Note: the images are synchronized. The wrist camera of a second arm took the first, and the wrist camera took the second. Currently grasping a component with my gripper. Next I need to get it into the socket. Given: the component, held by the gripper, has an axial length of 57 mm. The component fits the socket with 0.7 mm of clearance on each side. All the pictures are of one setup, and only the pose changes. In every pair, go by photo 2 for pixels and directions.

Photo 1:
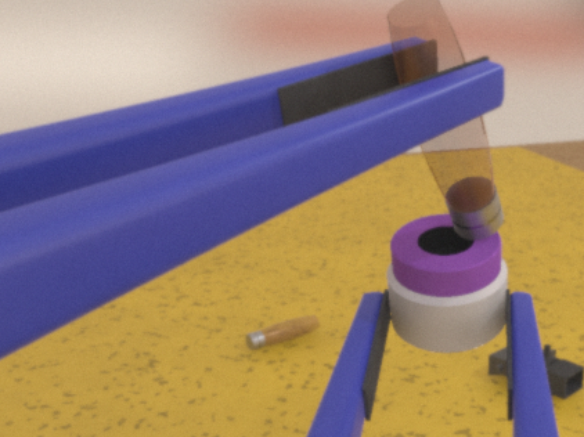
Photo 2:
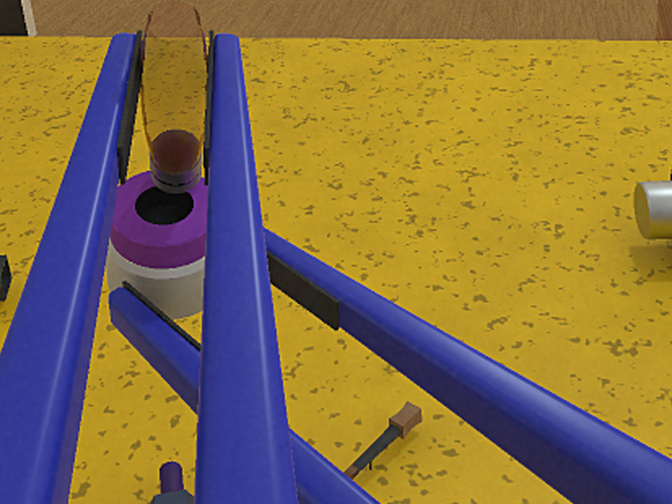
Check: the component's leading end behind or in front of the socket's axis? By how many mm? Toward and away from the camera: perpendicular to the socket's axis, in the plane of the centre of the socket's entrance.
8.8 mm behind
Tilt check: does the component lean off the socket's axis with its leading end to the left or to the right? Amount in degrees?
0 deg
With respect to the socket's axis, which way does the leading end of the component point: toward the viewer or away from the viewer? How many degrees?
19 deg away
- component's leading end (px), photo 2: [176, 172]
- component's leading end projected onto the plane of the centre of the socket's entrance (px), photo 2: [176, 178]

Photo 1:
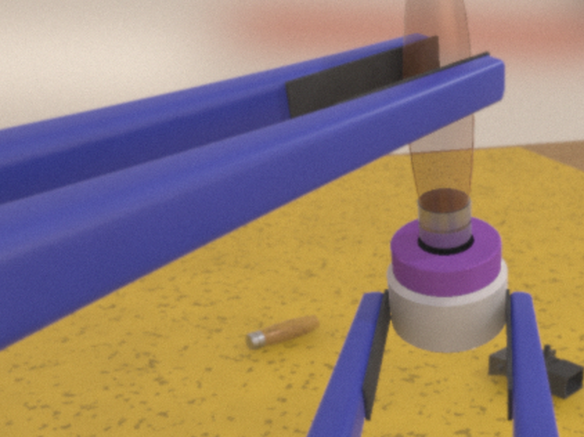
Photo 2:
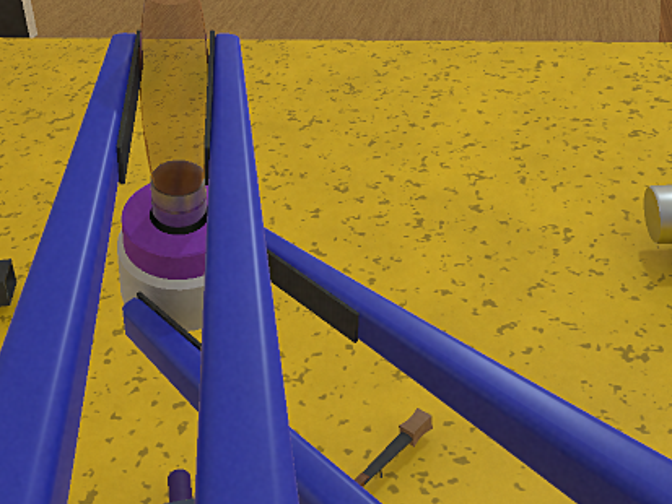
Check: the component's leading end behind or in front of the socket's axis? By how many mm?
0.0 mm
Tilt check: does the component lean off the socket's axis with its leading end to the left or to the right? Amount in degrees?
0 deg
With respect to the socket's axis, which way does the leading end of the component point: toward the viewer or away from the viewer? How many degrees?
0 deg
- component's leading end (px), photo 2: [179, 209]
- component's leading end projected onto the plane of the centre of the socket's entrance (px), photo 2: [179, 213]

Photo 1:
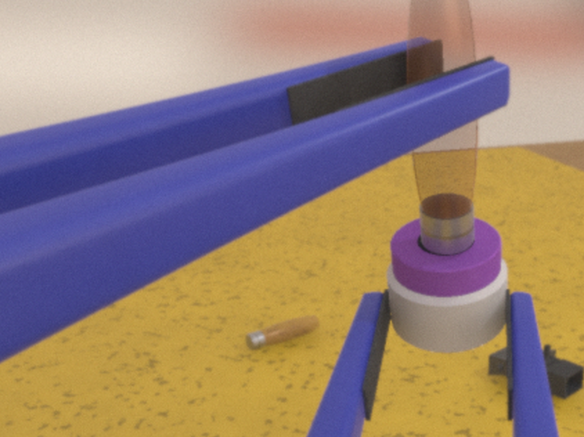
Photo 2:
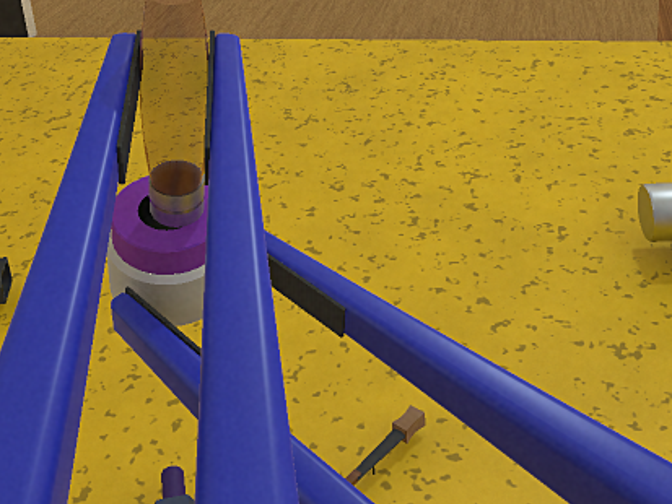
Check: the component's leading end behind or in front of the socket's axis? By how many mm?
1.7 mm in front
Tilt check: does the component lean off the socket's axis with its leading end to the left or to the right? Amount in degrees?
1 deg left
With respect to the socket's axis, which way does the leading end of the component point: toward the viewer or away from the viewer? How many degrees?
0 deg
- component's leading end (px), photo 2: [177, 209]
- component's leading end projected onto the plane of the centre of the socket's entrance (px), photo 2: [177, 213]

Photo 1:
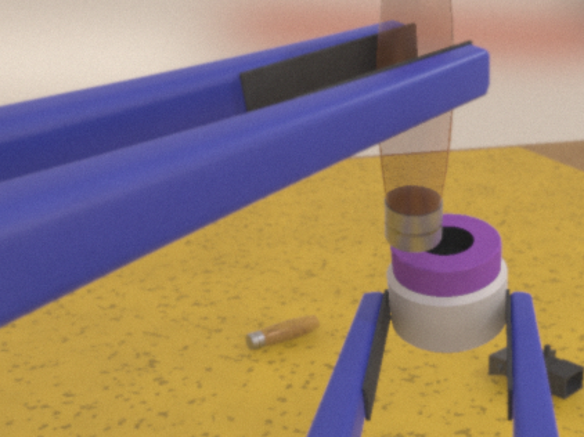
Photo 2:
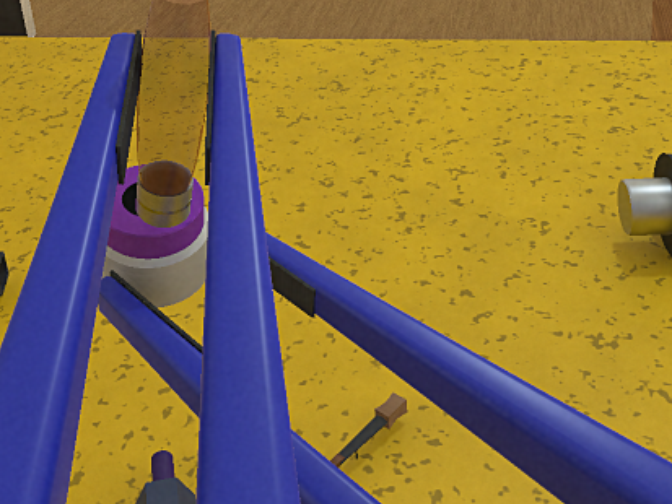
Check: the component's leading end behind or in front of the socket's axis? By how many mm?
14.0 mm in front
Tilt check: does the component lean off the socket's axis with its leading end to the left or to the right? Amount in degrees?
6 deg left
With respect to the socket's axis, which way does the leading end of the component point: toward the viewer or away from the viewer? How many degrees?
0 deg
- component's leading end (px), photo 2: [162, 209]
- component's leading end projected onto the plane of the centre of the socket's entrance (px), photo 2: [164, 237]

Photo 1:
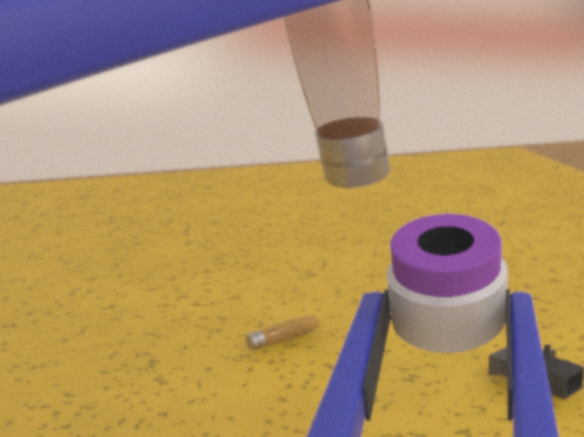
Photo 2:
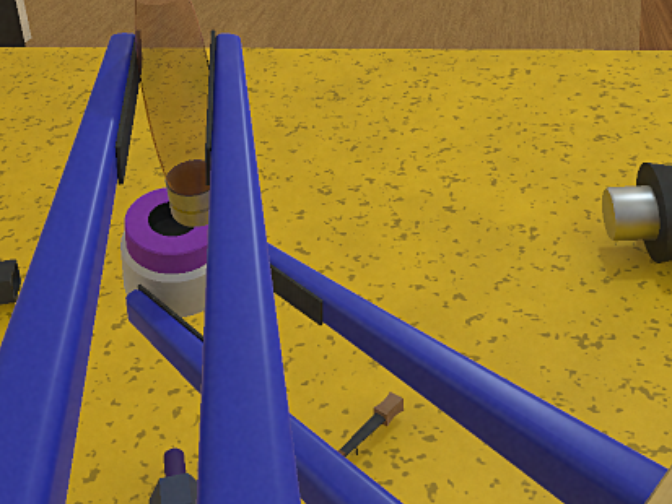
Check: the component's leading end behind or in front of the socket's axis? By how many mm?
29.3 mm in front
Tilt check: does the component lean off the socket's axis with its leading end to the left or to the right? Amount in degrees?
7 deg right
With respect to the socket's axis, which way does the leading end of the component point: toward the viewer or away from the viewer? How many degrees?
1 deg toward
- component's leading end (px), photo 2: [198, 208]
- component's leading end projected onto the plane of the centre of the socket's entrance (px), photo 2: [200, 301]
